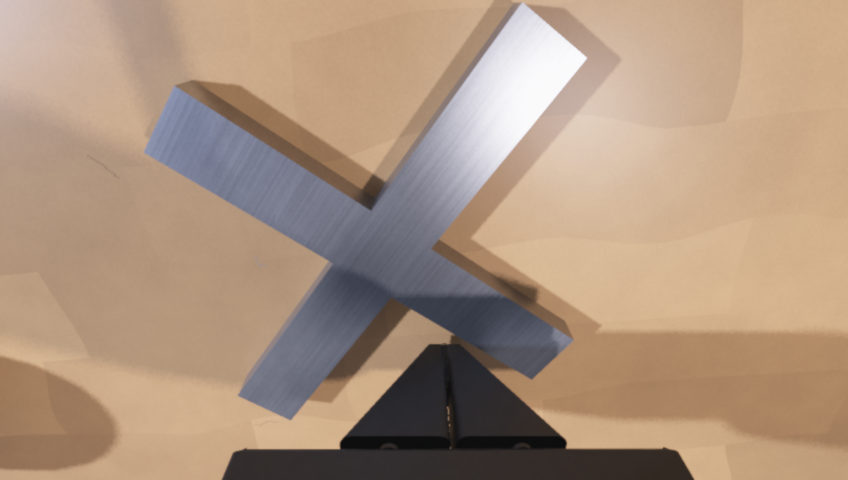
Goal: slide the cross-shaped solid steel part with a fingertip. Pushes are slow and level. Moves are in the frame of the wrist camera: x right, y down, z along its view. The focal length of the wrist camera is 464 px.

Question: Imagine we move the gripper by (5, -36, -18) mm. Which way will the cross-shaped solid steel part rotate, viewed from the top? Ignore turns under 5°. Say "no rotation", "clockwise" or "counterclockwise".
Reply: counterclockwise

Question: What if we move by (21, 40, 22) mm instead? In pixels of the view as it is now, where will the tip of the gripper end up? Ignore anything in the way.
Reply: (492, 438)

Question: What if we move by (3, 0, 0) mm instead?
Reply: (451, 355)
